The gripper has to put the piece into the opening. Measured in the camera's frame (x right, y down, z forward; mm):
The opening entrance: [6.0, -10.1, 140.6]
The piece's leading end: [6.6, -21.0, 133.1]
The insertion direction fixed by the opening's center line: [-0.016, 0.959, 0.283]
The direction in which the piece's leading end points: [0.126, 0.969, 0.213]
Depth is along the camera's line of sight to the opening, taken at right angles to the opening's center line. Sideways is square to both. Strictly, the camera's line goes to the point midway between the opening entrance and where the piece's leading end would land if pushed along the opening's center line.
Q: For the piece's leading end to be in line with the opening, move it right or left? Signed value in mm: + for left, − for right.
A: 0.7

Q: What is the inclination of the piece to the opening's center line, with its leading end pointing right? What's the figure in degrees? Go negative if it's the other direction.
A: 8.4

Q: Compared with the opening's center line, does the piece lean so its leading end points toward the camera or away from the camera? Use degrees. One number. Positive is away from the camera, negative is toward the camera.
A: -3.6

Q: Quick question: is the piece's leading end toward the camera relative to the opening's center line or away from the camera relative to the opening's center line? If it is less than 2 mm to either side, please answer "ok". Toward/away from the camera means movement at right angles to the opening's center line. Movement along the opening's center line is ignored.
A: Toward
